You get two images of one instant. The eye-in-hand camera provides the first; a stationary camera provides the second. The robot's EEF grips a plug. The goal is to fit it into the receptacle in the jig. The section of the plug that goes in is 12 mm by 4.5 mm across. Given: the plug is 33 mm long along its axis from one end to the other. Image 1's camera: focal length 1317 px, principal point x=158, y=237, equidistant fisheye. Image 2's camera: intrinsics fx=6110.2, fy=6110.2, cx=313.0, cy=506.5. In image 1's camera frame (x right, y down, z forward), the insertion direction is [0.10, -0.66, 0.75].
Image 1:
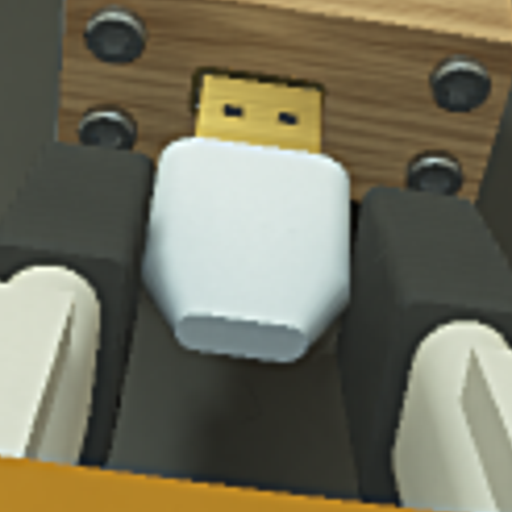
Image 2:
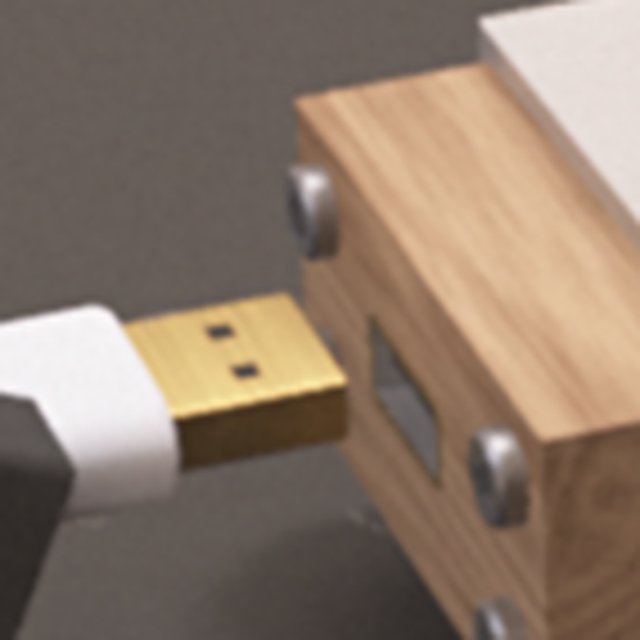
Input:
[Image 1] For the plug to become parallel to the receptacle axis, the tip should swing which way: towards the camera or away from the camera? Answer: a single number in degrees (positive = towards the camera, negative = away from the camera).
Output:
0
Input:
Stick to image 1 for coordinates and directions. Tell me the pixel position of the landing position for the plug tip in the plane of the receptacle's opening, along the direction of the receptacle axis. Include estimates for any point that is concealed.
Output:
x=261, y=68
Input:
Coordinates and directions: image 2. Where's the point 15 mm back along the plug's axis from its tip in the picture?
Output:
x=94, y=410
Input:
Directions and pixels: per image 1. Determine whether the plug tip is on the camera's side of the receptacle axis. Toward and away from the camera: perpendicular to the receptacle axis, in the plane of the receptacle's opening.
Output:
Yes
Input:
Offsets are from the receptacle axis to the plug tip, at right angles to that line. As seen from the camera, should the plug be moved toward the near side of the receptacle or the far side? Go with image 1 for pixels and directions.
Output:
far
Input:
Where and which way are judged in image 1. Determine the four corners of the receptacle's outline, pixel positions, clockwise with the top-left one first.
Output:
x=201, y=72, x=319, y=88, x=311, y=126, x=195, y=110
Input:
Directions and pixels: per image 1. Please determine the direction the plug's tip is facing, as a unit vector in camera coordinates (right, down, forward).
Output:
[0.10, -0.66, 0.75]
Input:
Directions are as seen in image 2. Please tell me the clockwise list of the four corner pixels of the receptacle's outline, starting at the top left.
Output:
x=372, y=323, x=436, y=414, x=438, y=481, x=374, y=389
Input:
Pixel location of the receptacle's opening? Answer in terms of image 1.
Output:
x=257, y=99
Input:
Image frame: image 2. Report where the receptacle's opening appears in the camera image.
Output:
x=405, y=401
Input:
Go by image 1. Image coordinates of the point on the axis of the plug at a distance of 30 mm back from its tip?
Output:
x=243, y=308
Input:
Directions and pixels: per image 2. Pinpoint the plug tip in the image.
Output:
x=319, y=365
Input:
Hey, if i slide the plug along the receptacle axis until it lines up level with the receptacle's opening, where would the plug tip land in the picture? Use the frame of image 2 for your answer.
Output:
x=403, y=348
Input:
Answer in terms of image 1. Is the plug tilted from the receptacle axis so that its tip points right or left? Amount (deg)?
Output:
0 degrees
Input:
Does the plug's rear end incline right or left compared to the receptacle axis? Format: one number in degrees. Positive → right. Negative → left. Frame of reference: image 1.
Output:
0
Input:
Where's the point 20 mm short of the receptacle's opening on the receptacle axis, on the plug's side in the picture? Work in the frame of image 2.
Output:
x=106, y=462
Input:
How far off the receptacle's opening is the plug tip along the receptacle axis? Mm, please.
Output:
5.6 mm
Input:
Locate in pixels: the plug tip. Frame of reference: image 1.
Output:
x=259, y=99
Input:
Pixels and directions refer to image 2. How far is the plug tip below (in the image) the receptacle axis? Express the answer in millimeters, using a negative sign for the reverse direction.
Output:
-3.4
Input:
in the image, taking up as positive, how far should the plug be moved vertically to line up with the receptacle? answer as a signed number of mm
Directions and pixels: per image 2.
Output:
-3.4 mm
